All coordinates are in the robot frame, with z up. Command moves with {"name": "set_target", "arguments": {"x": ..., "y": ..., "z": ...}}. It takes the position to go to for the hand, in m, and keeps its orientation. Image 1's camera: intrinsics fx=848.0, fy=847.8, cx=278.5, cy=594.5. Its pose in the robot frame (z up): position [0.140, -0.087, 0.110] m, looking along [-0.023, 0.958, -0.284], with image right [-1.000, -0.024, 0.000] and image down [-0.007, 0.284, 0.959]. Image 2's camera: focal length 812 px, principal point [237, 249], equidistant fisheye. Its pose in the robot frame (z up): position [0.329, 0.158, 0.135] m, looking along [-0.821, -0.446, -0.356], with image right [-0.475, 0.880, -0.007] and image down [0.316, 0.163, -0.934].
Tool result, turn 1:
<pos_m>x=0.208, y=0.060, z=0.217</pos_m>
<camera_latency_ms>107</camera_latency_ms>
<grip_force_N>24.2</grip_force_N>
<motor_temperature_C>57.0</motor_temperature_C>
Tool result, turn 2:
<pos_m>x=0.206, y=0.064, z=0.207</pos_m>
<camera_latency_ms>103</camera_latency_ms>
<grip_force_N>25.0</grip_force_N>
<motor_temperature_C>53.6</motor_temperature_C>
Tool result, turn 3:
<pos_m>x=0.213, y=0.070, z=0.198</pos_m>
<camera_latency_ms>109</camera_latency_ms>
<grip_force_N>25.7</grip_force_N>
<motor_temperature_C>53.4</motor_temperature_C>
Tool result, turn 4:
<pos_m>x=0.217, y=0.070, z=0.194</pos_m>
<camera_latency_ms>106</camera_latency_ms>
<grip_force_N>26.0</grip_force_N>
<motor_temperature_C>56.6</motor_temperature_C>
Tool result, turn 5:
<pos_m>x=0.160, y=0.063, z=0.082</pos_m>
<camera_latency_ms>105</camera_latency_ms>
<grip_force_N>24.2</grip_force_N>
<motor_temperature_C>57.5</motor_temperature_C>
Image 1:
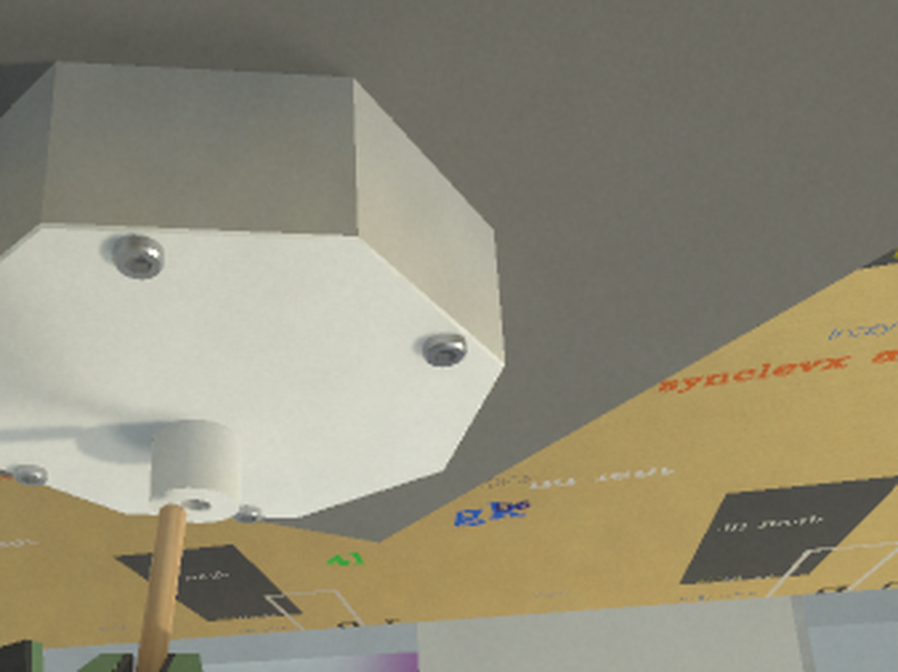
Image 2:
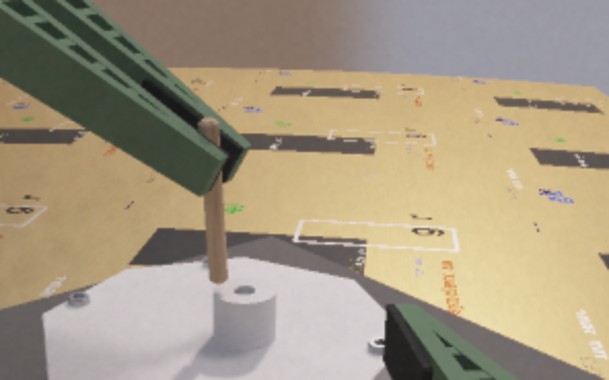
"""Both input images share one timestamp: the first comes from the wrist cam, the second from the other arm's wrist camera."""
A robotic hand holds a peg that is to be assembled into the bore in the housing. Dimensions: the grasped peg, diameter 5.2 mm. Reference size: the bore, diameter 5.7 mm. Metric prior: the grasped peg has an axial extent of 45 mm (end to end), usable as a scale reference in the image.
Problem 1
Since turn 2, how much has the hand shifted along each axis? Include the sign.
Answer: x=-0.046, y=-0.001, z=-0.125
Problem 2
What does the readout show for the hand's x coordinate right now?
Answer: 0.160 m
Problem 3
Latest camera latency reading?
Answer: 105 ms
